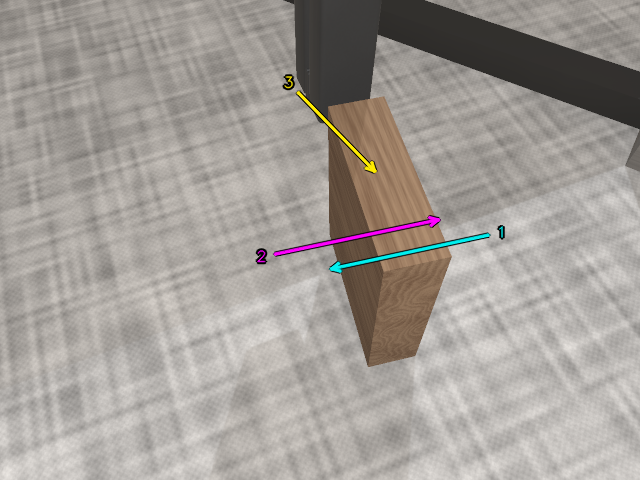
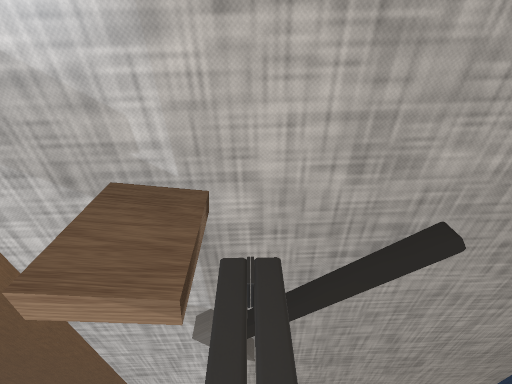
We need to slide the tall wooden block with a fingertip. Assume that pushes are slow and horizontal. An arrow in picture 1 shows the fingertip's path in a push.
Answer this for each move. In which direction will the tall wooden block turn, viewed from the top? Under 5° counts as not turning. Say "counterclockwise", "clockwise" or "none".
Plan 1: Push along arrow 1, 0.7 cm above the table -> counterclockwise
